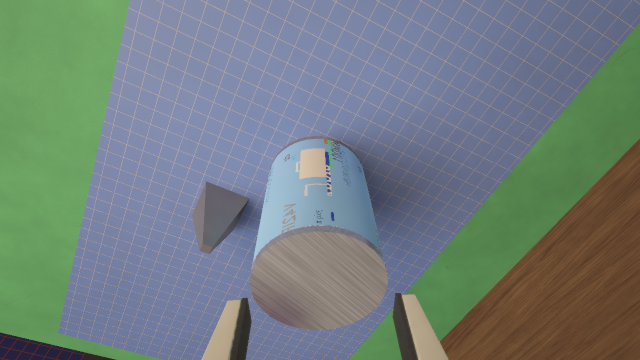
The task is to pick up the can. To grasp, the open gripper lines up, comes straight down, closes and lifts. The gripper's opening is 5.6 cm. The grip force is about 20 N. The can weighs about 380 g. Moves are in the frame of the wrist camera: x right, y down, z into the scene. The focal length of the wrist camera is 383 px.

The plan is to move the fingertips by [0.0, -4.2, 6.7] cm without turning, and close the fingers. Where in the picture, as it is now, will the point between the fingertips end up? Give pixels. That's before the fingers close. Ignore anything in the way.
[321, 193]

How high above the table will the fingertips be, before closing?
7.6 cm

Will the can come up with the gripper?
No.

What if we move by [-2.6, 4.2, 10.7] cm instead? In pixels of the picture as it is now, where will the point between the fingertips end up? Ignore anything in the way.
[282, 316]

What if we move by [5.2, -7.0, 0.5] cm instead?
[450, 129]

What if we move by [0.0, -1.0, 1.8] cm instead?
[321, 269]

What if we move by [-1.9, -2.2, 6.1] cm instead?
[287, 229]

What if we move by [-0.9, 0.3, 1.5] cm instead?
[300, 302]

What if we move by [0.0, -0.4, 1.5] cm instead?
[321, 287]

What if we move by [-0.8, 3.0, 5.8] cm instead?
[307, 325]
